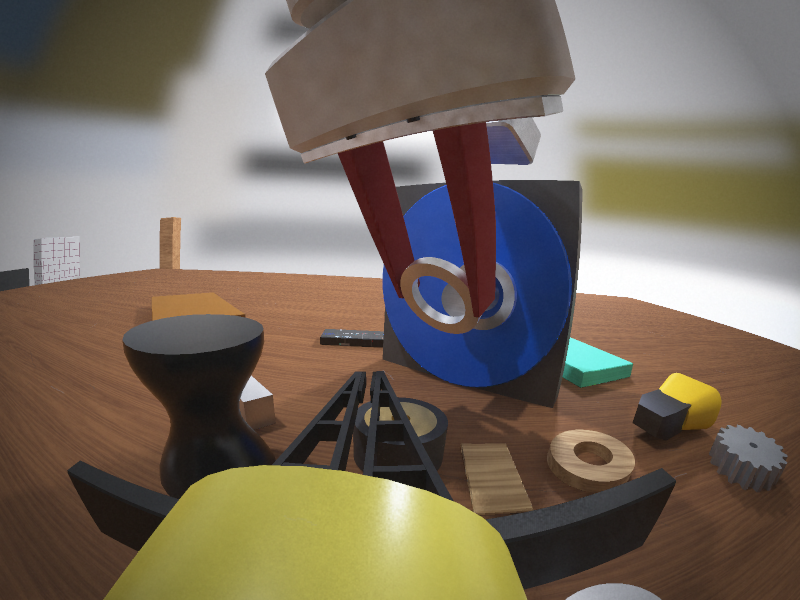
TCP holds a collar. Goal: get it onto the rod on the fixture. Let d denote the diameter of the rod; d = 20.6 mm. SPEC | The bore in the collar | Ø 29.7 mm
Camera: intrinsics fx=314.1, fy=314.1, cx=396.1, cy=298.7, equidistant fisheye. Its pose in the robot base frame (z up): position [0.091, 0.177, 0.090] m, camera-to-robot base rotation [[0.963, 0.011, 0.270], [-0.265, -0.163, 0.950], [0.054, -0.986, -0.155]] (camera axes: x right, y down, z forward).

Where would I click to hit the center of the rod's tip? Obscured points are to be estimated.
(458, 299)
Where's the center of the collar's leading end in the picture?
(443, 294)
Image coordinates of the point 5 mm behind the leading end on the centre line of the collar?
(438, 300)
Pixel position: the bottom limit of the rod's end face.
(461, 318)
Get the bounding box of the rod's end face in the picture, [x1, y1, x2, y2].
[441, 279, 476, 318]
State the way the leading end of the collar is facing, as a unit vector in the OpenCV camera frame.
[0.56, -0.62, 0.55]
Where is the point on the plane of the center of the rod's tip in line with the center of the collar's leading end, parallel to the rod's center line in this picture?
(454, 292)
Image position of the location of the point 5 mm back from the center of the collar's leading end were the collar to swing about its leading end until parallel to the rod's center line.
(438, 294)
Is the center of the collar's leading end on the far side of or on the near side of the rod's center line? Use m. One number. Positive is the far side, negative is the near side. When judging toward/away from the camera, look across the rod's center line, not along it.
0.0017
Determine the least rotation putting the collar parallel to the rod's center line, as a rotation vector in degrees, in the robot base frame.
[-20, 27, 2]
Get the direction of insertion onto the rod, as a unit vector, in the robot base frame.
[0.80, 0.60, 0.00]
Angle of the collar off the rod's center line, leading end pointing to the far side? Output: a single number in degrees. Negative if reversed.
-13
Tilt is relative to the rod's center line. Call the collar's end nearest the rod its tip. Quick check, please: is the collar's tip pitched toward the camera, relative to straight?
Yes
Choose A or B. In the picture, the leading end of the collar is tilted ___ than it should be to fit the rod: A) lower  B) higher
B
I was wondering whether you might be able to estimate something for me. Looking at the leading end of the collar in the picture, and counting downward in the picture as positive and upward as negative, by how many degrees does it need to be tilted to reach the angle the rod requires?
+32°
